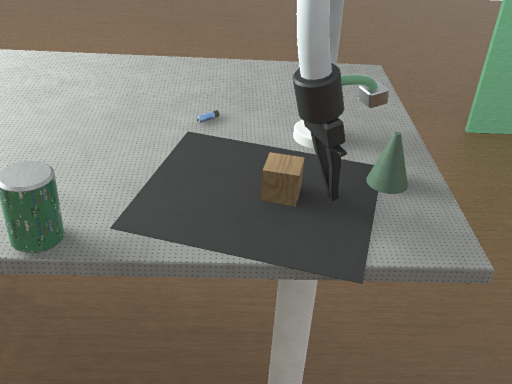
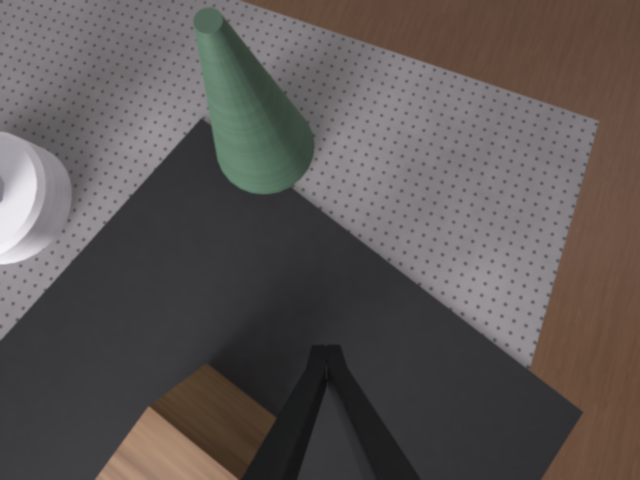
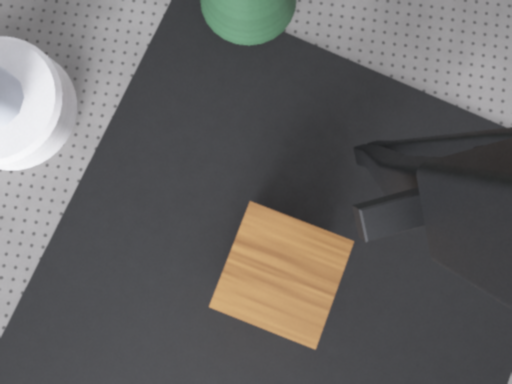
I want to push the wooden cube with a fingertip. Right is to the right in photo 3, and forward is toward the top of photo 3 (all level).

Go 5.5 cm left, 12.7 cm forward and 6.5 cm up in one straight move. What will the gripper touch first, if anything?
Nothing
